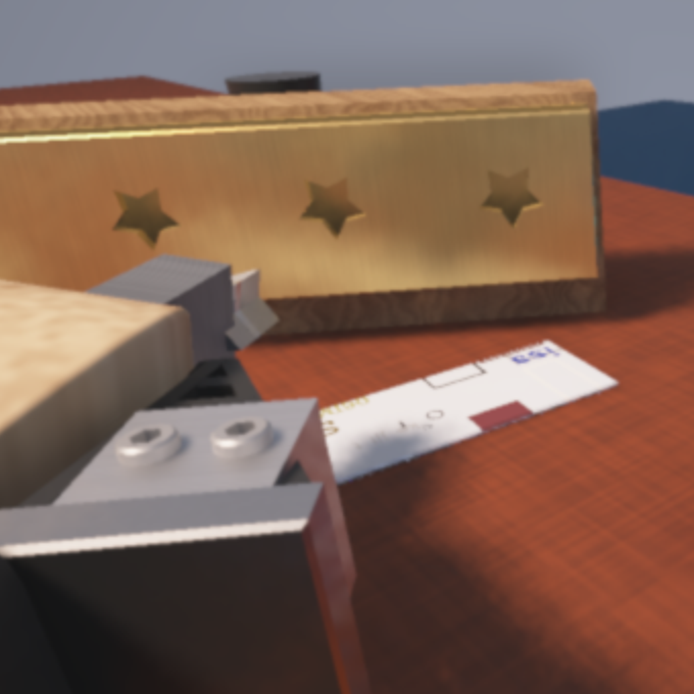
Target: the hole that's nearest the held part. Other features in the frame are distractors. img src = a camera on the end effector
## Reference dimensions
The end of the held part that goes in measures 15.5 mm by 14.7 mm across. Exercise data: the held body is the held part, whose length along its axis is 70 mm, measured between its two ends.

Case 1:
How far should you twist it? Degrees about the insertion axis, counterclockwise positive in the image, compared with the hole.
+10
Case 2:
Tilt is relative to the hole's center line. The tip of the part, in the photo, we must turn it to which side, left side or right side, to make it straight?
left
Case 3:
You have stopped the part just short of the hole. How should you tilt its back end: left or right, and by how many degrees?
Right, 9°
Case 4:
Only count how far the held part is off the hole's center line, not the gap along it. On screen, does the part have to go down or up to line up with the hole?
Up
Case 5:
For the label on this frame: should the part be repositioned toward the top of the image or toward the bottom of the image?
Top
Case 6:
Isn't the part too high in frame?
No
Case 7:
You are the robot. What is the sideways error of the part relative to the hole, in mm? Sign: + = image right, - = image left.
-3.7 mm
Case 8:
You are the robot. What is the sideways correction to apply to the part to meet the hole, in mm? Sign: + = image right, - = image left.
+3.7 mm
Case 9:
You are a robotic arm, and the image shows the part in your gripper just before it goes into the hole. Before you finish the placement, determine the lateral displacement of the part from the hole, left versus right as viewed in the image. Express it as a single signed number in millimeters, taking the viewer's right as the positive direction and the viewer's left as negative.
-3.7 mm
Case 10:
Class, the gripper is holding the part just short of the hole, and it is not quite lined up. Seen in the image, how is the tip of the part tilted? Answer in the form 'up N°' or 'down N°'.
down 2°
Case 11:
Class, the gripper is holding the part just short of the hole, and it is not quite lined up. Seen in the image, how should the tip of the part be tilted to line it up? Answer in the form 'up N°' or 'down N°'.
up 2°
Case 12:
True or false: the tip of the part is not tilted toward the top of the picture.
True
